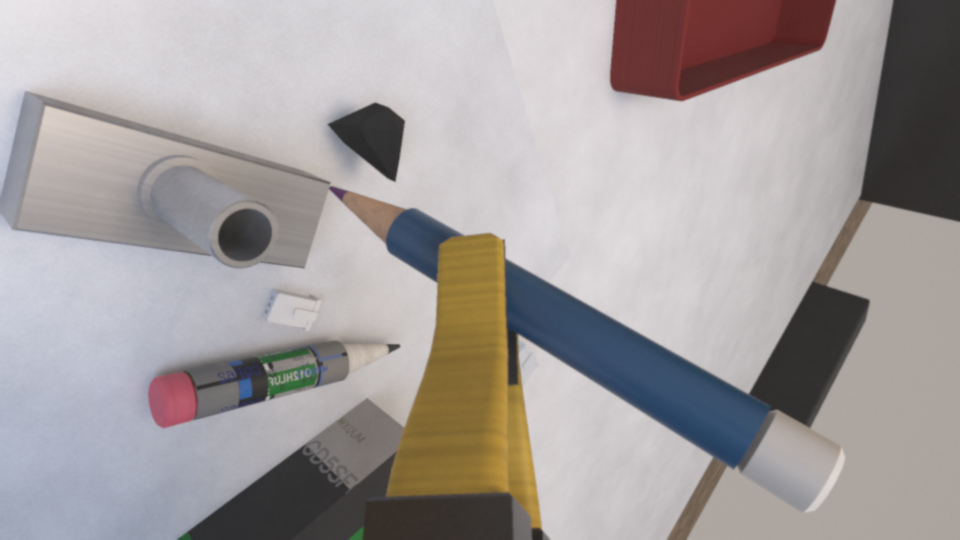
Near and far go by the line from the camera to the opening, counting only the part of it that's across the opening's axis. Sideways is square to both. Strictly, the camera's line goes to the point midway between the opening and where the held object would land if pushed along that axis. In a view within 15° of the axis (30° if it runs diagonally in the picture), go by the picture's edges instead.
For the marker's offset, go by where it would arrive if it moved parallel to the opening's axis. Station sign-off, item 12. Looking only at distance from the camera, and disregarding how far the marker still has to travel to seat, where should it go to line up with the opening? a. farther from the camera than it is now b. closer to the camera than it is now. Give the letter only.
b
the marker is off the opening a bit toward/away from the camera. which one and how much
away, 11.3 mm
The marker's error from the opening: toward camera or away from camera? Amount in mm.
Away from camera, 11.3 mm.
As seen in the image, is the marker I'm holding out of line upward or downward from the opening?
upward
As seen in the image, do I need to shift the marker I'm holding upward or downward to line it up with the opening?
downward
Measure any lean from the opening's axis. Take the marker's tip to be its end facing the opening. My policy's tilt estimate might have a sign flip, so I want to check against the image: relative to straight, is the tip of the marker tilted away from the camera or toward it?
The tip is tilted toward the camera.
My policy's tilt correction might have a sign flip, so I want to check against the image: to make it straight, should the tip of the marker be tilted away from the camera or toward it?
The tip should be tilted away from the camera.
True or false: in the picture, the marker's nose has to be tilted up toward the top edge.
False
